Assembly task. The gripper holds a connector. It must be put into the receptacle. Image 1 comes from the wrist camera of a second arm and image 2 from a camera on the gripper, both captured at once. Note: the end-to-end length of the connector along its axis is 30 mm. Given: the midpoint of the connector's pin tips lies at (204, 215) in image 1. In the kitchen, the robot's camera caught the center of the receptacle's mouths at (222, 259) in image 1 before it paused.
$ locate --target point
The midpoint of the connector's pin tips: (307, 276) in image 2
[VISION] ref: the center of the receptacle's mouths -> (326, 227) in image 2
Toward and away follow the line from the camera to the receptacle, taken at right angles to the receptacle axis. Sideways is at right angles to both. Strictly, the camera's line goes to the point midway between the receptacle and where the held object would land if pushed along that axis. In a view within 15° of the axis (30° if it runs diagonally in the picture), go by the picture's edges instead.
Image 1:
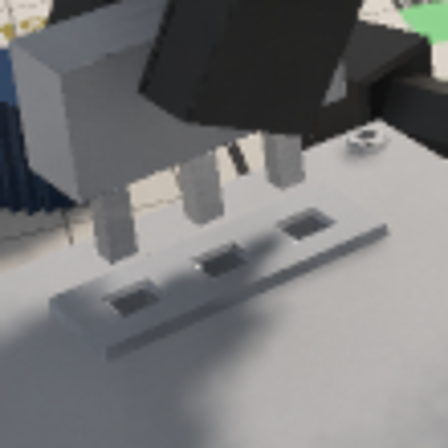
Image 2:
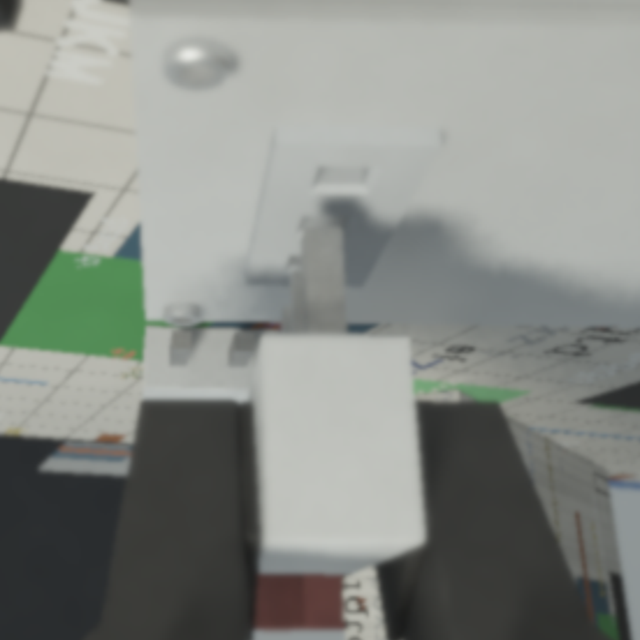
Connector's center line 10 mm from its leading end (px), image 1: (195, 147)
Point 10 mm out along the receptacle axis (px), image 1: (213, 192)
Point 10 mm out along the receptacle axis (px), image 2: (330, 311)
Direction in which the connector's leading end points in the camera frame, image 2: [0.01, -0.92, 0.38]
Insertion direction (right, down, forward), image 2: [0.01, -0.92, 0.38]
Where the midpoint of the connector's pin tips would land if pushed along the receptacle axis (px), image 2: (305, 228)
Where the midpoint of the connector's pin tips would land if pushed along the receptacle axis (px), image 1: (210, 254)

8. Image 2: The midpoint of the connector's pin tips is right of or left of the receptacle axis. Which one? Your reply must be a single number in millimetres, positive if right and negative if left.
-2.3

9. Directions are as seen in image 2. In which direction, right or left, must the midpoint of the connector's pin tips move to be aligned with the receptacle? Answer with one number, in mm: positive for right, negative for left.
2.3

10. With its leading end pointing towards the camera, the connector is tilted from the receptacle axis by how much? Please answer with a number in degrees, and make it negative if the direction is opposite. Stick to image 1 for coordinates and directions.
0
